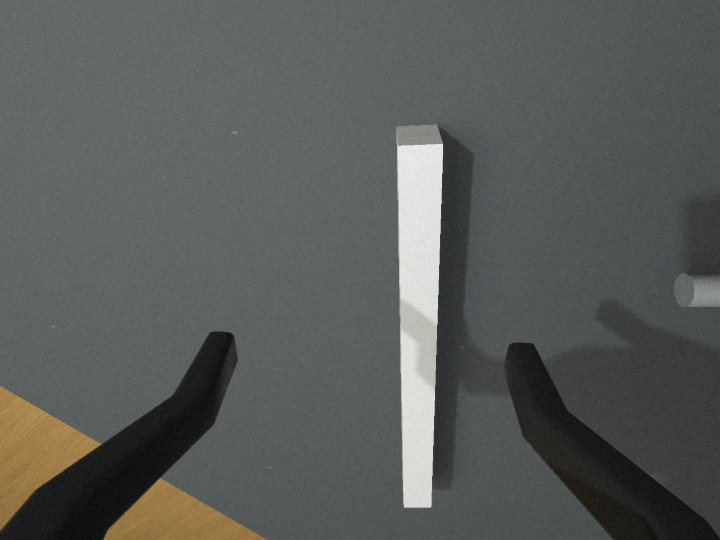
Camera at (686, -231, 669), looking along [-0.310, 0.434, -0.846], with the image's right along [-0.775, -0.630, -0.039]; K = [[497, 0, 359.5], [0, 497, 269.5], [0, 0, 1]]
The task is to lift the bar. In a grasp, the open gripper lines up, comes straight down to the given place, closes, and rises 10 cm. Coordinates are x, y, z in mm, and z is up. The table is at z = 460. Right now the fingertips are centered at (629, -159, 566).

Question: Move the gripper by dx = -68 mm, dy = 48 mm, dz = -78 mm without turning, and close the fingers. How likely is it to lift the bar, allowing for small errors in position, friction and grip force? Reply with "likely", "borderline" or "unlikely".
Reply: unlikely
